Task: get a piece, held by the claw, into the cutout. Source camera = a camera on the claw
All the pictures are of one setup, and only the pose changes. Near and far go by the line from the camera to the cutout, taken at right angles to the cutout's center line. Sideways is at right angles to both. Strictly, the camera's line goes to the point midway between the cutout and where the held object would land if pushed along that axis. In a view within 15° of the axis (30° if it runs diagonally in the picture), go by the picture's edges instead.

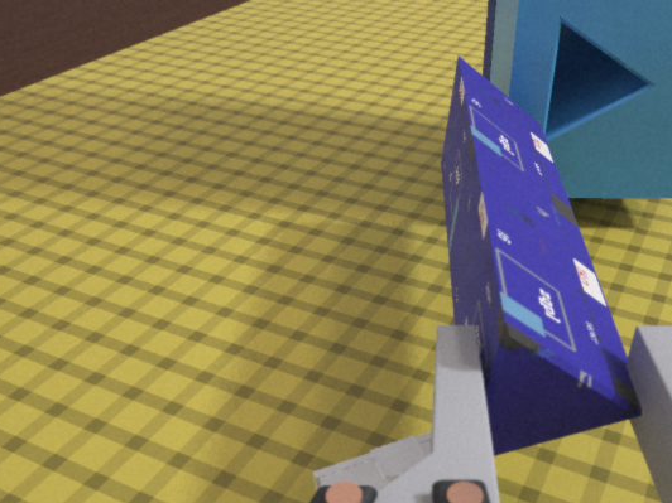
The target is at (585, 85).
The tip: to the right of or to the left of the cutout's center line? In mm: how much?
32.8 mm left
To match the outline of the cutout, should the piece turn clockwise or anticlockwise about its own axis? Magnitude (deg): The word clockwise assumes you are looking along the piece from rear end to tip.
7° anticlockwise
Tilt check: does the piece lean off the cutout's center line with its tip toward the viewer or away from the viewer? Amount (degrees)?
0°

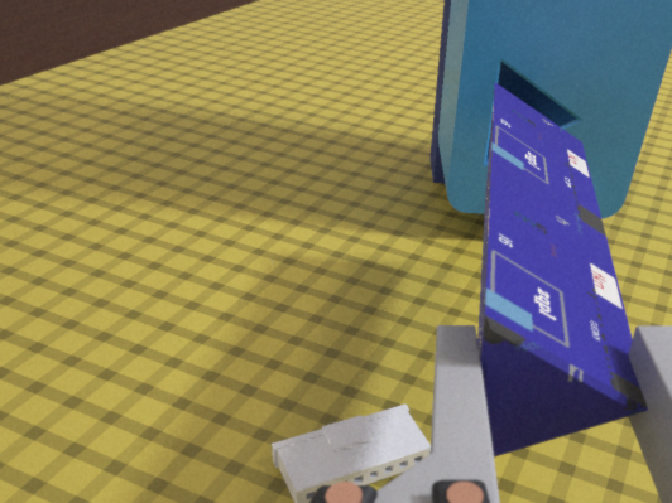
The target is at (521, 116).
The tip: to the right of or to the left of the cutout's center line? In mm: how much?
3.1 mm left
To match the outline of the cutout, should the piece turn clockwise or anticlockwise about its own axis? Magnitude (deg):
4° clockwise
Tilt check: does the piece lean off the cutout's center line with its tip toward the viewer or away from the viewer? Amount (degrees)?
6° away

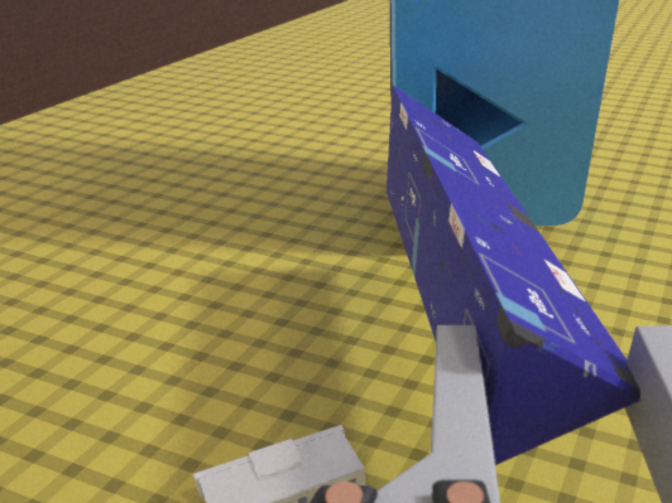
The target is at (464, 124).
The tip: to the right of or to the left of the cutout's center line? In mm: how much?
15.9 mm left
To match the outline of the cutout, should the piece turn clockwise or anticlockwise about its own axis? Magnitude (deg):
4° anticlockwise
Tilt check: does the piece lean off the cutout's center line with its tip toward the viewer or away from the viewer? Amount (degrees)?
2° toward

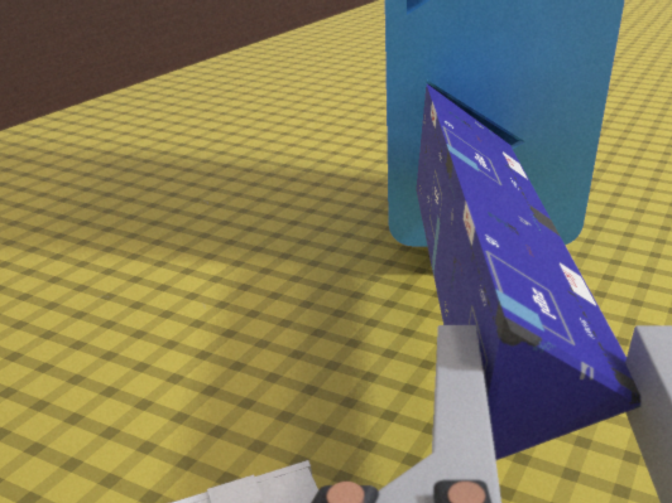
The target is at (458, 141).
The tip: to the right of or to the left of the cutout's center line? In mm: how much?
2.5 mm left
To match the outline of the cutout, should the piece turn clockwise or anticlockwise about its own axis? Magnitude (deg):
5° anticlockwise

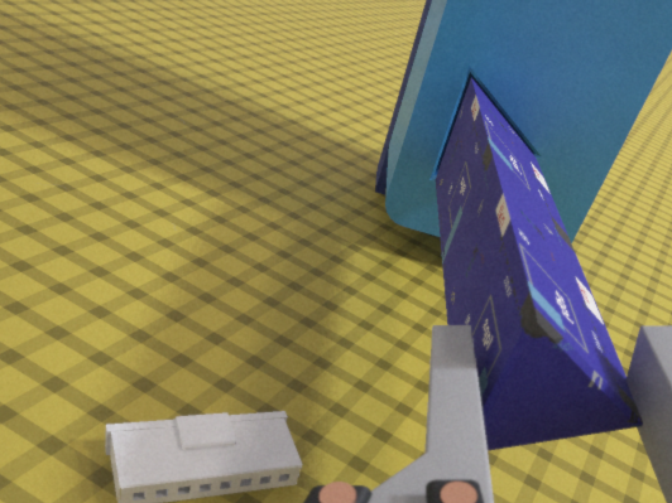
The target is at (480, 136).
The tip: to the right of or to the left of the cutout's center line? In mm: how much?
0.0 mm
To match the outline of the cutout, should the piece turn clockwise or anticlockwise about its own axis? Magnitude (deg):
0°
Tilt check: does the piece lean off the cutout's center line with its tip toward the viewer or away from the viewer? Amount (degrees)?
0°

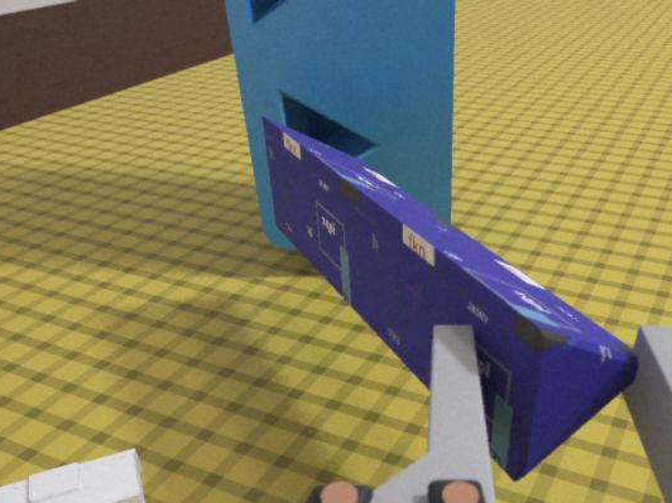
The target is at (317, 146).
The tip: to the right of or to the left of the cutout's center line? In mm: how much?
3.7 mm left
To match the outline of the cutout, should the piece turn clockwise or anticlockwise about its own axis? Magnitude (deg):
1° anticlockwise
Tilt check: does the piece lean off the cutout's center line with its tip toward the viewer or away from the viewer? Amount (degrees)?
13° away

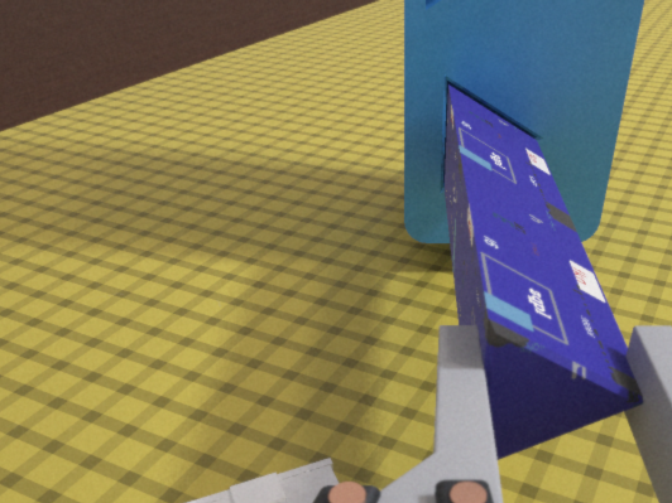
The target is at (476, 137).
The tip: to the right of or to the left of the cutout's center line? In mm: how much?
0.0 mm
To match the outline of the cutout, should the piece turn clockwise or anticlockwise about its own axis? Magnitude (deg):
0°
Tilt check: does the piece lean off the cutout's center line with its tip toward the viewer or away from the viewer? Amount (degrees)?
0°

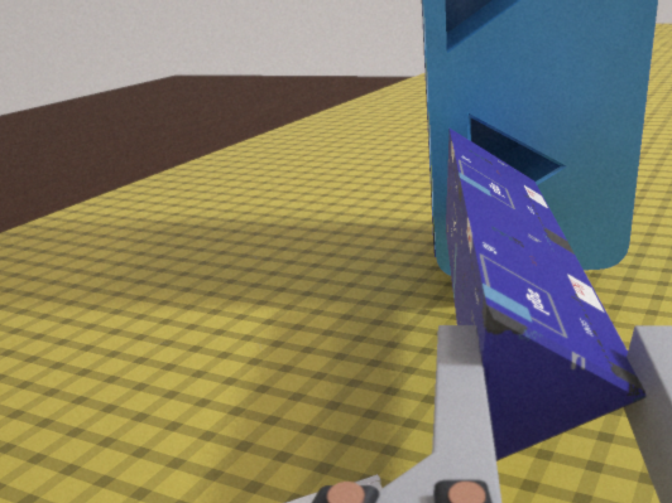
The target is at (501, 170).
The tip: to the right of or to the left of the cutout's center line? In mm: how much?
8.9 mm left
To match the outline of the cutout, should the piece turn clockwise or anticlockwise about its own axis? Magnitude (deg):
4° anticlockwise
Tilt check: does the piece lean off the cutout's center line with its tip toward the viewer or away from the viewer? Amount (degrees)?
0°
